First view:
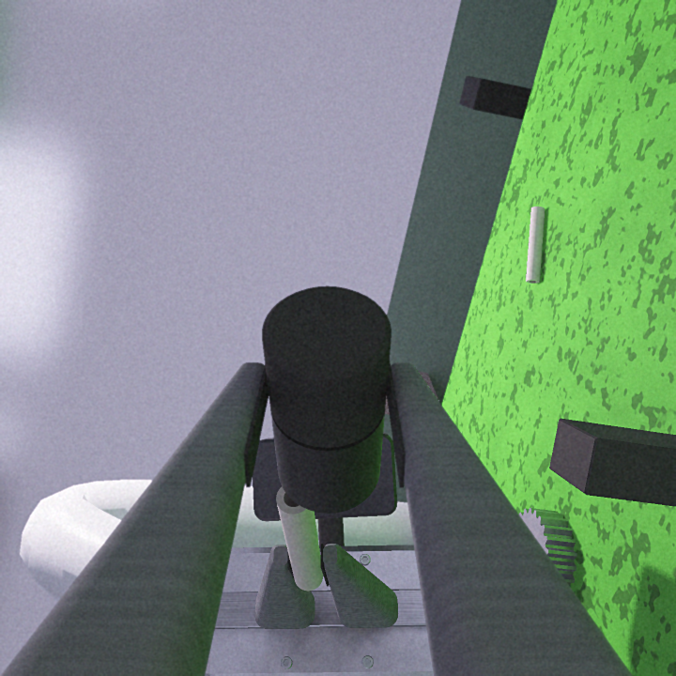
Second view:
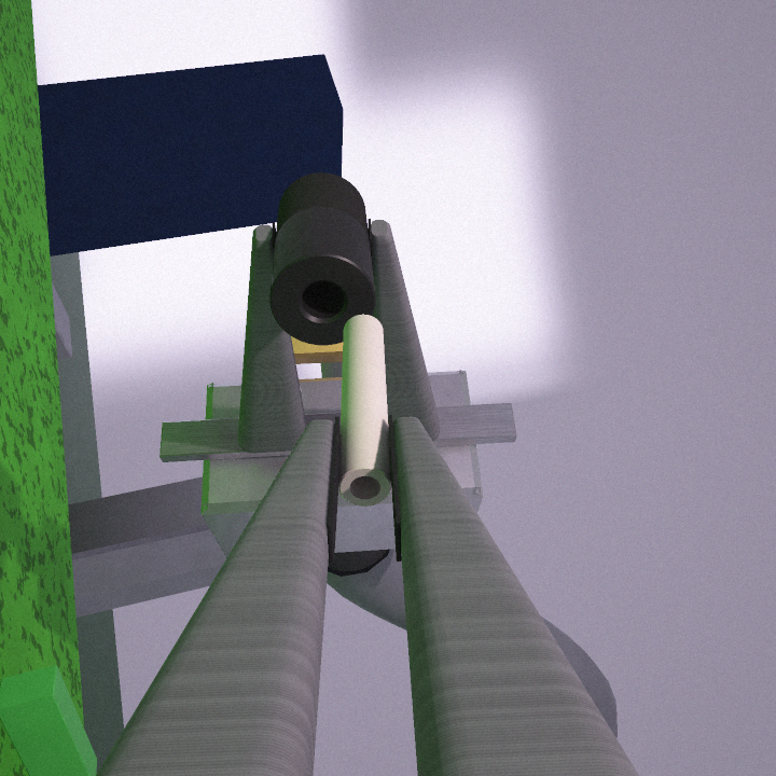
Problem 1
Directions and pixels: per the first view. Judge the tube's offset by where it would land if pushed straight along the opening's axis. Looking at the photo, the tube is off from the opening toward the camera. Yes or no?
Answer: Yes

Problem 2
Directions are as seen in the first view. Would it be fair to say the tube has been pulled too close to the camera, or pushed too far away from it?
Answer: pulled

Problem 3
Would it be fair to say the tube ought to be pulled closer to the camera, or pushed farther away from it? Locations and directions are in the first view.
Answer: pushed

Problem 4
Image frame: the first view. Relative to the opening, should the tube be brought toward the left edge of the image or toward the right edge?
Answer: It should be brought toward the right edge.

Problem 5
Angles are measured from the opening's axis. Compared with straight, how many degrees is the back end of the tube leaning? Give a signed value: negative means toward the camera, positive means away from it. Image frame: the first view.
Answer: +3°

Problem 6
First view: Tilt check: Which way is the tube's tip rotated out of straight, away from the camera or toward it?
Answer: The tip is rotated 3° toward the camera.

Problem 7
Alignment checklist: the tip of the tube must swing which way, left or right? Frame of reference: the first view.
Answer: right
